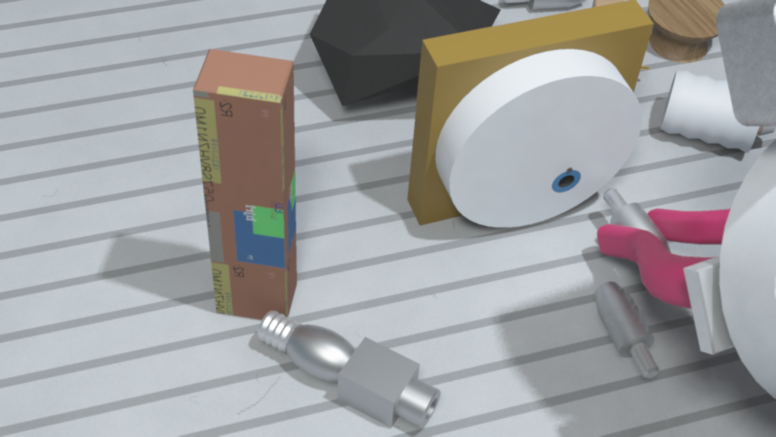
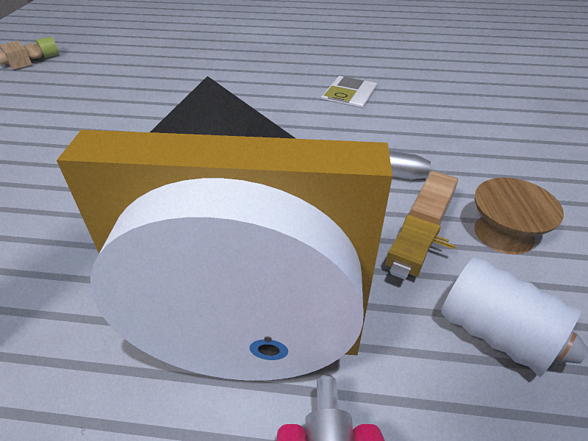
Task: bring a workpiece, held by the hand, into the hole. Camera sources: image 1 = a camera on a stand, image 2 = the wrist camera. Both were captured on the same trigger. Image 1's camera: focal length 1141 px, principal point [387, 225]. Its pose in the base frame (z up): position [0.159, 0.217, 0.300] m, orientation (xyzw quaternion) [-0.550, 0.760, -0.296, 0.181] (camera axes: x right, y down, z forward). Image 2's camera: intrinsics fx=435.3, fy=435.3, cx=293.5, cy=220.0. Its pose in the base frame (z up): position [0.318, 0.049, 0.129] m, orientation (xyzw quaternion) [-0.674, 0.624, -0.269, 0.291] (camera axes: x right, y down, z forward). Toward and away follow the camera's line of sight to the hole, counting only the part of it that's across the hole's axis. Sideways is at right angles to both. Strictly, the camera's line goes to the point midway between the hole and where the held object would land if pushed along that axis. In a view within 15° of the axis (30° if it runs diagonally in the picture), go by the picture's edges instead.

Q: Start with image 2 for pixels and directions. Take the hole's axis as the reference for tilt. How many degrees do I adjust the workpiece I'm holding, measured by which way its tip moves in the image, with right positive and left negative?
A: 4°
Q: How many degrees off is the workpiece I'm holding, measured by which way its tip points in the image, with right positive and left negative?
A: -4°
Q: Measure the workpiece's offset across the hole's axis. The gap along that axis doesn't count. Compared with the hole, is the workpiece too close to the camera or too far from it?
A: Too far
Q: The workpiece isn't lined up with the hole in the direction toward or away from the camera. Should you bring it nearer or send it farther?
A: Nearer
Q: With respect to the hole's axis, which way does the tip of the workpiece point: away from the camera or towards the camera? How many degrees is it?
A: 0 degrees
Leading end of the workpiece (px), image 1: [608, 192]
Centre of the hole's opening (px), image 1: [566, 181]
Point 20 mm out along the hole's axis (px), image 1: [592, 224]
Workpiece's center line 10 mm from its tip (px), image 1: [624, 213]
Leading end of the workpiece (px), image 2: [326, 378]
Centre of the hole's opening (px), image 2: [268, 349]
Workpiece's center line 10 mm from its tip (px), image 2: [328, 414]
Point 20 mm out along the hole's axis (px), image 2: [258, 424]
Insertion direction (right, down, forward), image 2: [0.08, -0.68, 0.73]
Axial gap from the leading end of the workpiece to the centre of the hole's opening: 3 mm
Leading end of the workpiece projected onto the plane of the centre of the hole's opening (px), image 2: [326, 367]
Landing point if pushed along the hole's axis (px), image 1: [605, 186]
